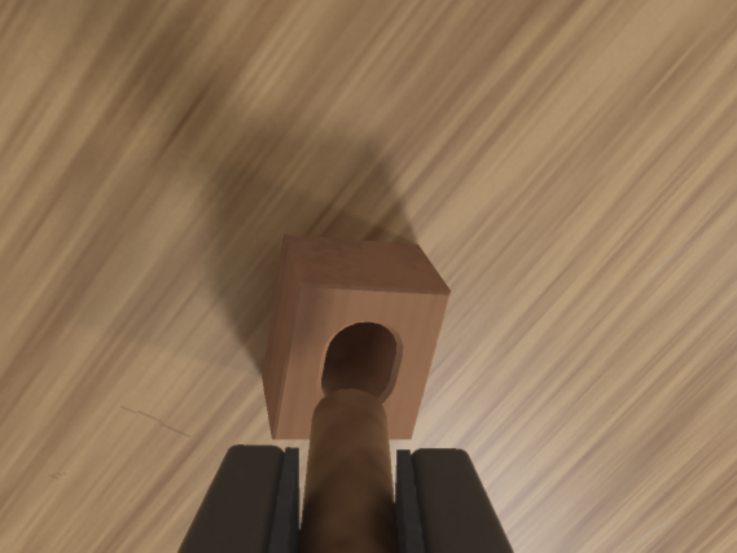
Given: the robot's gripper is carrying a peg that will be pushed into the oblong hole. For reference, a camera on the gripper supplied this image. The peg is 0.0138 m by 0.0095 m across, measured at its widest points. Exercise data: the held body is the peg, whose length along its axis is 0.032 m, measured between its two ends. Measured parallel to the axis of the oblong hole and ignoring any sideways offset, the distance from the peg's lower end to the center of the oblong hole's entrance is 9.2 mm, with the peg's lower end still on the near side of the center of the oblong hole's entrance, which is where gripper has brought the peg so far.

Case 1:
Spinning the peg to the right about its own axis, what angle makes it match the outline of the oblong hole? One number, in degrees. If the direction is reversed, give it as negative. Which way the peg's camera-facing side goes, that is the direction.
3.8
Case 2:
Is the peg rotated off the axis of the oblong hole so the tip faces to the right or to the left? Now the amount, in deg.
9.5° right
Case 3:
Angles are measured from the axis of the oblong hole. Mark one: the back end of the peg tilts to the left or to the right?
left
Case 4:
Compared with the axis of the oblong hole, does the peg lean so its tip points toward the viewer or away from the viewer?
Away
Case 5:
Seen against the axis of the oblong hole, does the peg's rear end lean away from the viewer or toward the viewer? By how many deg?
12.1° toward
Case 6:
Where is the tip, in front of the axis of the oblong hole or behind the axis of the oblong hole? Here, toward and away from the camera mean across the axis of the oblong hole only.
Behind
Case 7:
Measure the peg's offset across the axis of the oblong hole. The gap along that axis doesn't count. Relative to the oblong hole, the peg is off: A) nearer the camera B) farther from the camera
B
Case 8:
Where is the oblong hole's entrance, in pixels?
(359, 369)
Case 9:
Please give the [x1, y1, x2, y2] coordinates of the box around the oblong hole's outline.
[322, 325, 397, 410]
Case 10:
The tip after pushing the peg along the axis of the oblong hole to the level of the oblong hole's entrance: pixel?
(333, 390)
